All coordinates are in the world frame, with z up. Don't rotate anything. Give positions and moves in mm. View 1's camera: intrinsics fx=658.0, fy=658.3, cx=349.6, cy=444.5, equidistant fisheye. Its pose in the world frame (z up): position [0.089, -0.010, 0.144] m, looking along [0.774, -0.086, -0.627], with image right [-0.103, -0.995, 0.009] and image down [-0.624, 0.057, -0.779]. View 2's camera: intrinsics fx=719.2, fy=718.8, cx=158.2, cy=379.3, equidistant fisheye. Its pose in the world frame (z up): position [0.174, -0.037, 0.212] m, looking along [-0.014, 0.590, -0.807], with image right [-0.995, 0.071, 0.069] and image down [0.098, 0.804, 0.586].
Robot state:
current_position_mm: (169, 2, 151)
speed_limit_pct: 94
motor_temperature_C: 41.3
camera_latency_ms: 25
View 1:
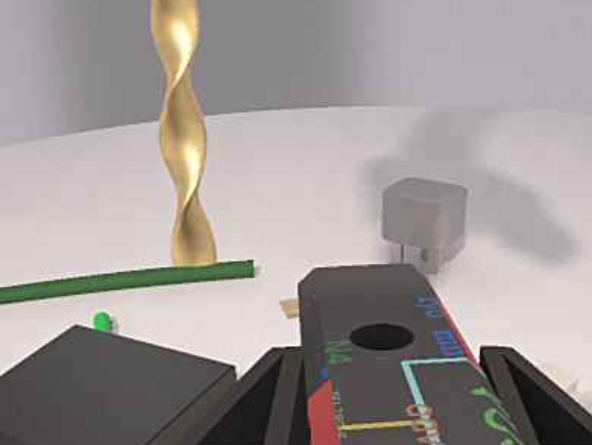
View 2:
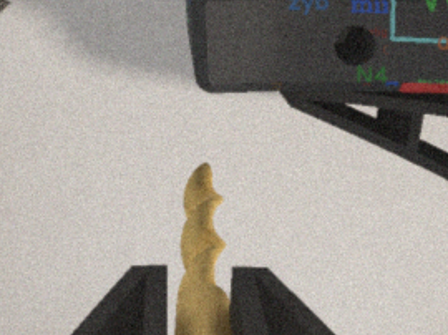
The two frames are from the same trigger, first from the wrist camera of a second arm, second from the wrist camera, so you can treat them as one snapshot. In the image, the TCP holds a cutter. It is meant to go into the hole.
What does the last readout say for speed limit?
94%
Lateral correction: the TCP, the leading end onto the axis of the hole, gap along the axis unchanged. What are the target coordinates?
(147, -17, 153)
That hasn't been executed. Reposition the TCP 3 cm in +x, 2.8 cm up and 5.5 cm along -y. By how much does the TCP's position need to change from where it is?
(30, -55, 28)
